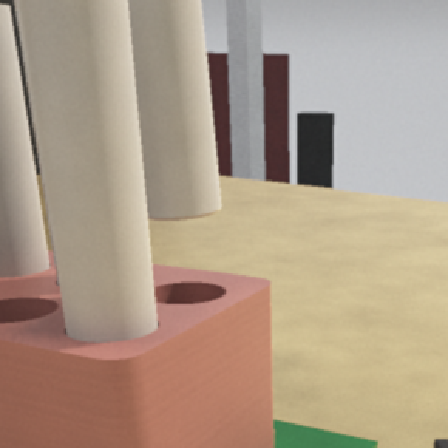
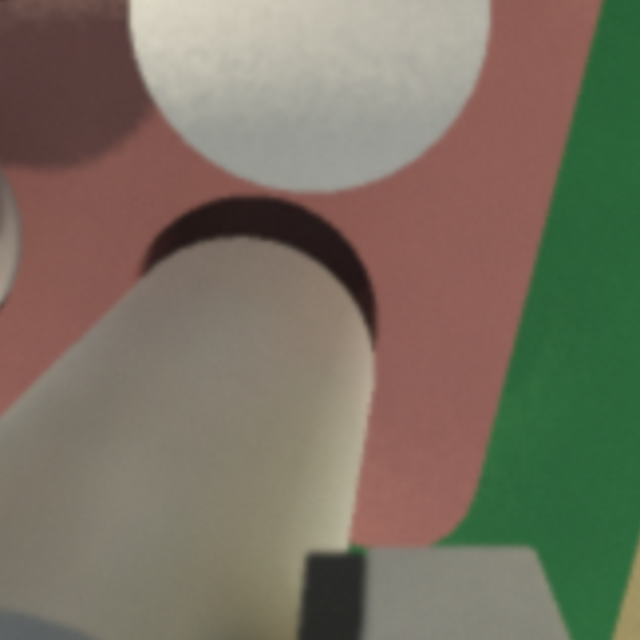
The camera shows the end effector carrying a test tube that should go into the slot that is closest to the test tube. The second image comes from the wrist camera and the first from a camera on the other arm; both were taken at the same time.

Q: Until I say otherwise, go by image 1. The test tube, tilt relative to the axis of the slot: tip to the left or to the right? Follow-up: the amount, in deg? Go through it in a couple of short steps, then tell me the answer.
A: Tip at [181, 213]
30 mm back along its center line: [165, 85]
If it were straight, that would be at [172, 84]
The difference has a component of 6.8 px to the left
At about 4.24 px/mm, that's 6.8 / 4.24 = 1.6 mm
Its tail end leans asin(1.6 / 30) = 3° that way, so its tip points to the right
Answer: Right, 3 degrees
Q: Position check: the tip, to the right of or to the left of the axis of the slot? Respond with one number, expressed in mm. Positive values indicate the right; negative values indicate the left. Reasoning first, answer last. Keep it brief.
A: Tip at [181, 213], slot at [185, 292]
Gap along the axis ≈ 20.8 mm
Pushed straight in, it lands at [187, 292]
Its miss has a component of 1.2 px to the right
Scale that way ≈ 3.74 px/mm
Offset = 1.2 / 3.74 = 0.3 mm
Answer: 0.3
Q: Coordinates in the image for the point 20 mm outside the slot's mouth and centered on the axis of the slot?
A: [180, 217]
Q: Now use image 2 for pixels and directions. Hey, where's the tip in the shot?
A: [240, 369]
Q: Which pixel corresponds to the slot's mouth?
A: [251, 320]
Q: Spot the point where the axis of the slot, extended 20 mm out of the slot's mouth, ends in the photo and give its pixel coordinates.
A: [238, 364]
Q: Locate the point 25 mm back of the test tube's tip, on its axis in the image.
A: [214, 420]
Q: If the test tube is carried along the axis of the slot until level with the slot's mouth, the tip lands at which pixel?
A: [254, 323]
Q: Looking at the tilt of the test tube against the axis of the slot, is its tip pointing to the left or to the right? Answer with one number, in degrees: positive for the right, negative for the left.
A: 1
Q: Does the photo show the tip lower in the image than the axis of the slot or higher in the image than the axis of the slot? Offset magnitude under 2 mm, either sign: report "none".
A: none
